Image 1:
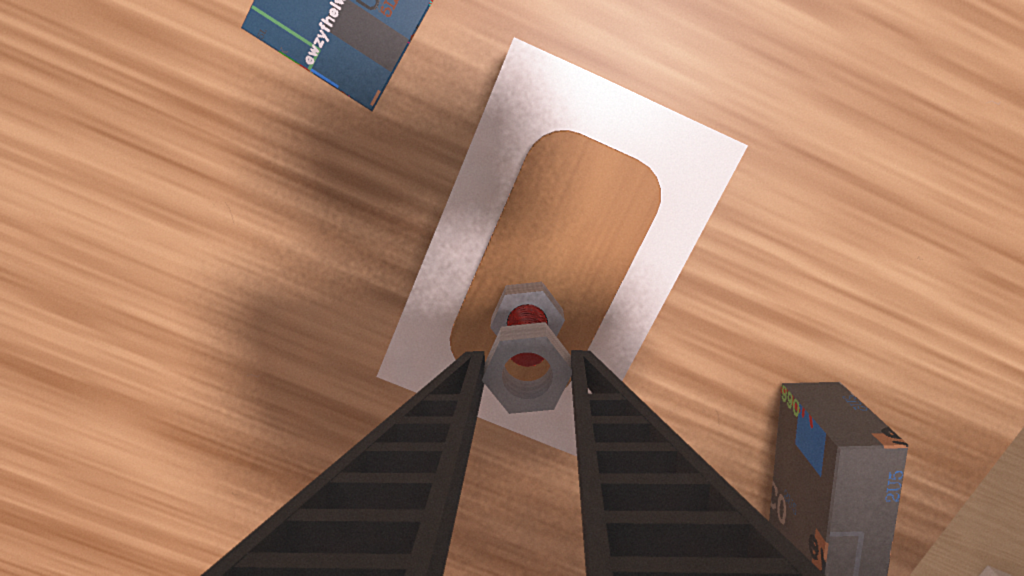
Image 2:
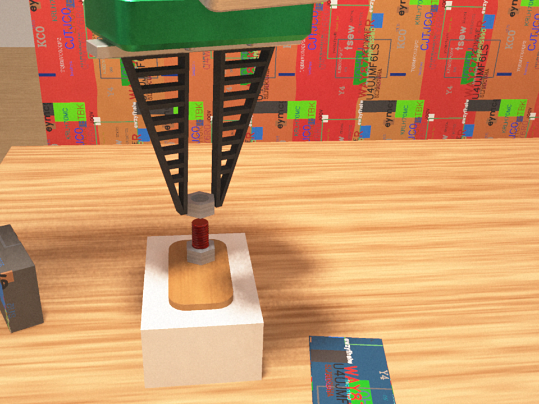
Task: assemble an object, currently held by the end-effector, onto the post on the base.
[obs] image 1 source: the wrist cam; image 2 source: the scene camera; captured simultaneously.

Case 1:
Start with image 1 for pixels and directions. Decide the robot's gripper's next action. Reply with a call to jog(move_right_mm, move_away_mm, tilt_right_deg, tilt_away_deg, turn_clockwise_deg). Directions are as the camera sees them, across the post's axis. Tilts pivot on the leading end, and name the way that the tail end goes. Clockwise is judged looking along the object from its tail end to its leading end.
jog(0.0, 0.1, 0, 0, 0)
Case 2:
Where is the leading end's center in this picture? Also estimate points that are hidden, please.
(527, 359)
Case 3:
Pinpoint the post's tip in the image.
(527, 347)
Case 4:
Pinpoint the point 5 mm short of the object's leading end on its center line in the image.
(527, 368)
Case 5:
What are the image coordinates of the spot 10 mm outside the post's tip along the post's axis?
(527, 365)
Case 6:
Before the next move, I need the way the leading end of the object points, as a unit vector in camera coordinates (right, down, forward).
[0.02, -0.29, 0.96]
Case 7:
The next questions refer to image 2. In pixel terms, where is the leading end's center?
(199, 211)
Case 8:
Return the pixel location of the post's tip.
(200, 221)
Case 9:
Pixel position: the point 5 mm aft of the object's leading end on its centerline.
(199, 203)
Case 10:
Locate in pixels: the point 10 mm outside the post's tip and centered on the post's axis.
(199, 206)
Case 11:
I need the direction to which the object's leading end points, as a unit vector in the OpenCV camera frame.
[-0.04, 0.89, 0.45]
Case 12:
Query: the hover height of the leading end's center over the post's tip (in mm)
6.7
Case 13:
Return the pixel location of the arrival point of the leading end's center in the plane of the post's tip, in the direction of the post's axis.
(200, 221)
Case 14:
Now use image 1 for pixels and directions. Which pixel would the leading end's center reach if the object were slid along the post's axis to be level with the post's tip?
(527, 347)
